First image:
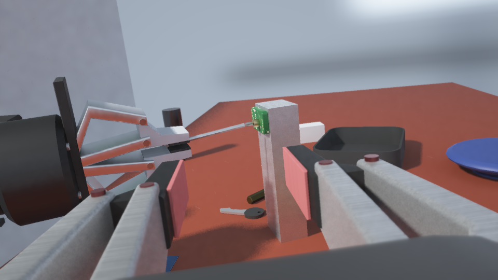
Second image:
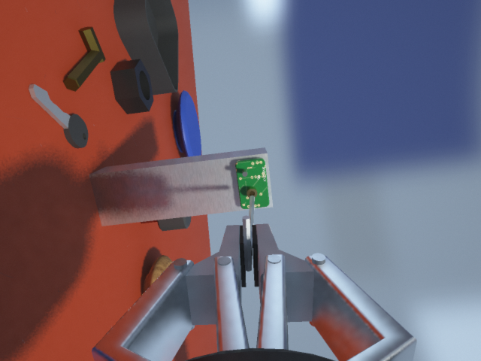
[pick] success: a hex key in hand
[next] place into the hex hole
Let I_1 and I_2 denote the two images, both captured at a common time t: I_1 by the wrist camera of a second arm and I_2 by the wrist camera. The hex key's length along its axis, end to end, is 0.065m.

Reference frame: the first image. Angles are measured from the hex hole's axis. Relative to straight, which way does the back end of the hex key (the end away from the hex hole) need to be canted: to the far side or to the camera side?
Far side
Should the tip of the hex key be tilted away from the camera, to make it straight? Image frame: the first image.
No
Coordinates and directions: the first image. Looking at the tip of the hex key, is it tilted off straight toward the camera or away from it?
Away
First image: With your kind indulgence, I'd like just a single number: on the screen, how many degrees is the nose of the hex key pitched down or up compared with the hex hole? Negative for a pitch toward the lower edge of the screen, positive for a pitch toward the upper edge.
+5°
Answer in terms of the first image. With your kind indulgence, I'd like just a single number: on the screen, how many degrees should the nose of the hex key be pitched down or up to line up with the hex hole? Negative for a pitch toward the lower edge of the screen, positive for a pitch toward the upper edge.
-5°
